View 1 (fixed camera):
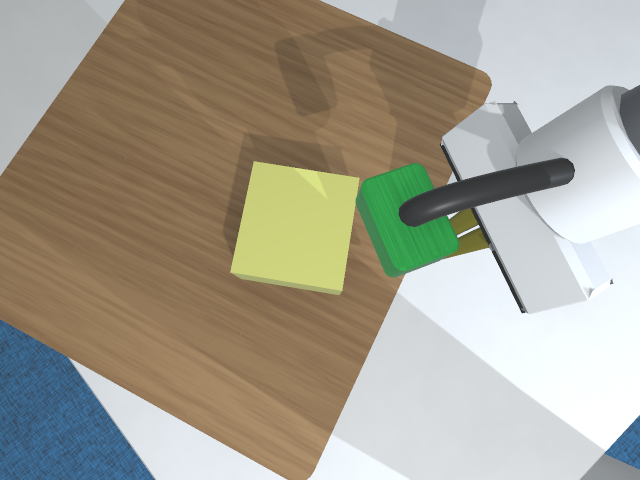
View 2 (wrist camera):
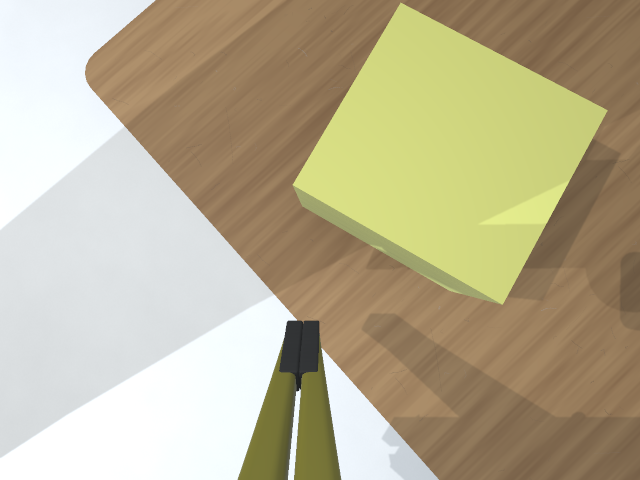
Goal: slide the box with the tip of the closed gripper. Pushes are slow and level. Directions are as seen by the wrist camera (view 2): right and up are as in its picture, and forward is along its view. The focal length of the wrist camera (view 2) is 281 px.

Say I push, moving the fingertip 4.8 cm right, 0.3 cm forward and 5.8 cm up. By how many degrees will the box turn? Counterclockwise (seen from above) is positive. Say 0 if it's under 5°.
0
